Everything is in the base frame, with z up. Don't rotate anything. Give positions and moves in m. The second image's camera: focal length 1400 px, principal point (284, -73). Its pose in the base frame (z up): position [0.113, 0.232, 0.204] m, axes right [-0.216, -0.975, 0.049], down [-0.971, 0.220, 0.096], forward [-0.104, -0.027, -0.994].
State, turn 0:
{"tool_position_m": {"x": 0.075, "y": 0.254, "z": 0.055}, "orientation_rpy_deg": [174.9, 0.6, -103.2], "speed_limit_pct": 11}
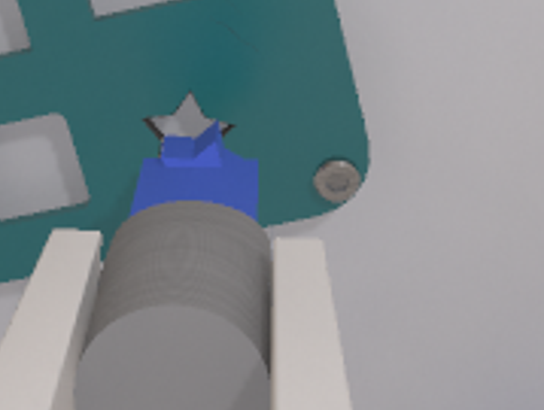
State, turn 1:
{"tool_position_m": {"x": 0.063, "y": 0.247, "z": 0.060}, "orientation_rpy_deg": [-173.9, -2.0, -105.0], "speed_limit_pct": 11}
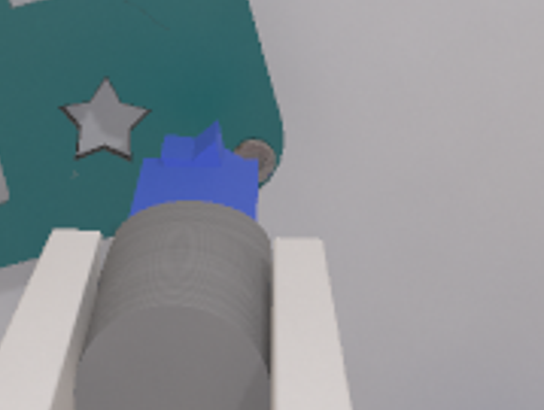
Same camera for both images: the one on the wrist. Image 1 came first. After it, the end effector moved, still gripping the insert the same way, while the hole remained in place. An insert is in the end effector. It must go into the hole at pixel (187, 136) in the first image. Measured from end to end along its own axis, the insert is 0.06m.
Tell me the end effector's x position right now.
0.063 m

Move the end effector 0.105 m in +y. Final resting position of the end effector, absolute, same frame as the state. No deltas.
{"x": 0.063, "y": 0.352, "z": 0.060}
